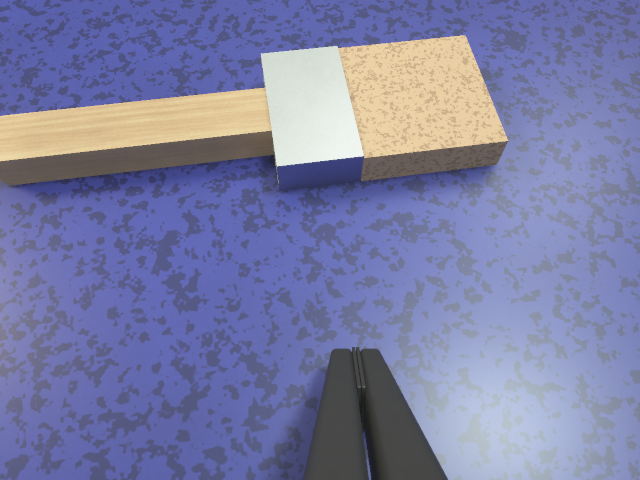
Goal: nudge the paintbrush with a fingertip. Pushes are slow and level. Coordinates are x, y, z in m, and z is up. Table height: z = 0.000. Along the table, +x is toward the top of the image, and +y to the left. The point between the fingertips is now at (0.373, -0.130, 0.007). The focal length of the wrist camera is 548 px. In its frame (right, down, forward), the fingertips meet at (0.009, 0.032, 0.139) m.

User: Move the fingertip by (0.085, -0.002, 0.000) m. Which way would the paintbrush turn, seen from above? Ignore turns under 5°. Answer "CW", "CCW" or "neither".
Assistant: CCW
